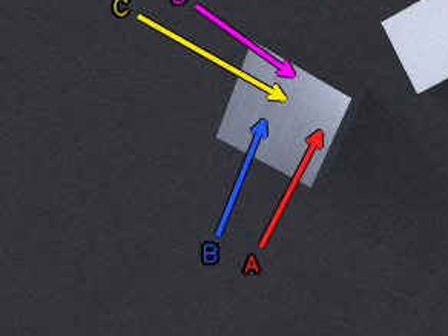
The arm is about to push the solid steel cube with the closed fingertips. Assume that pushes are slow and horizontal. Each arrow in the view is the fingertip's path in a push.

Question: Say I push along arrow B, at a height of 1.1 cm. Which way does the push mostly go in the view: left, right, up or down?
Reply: up

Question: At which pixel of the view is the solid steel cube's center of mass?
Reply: (296, 110)

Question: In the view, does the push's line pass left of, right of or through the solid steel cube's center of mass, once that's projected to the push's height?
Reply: Left of it

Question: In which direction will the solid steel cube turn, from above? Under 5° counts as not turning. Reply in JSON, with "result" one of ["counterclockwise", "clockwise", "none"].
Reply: {"result": "clockwise"}
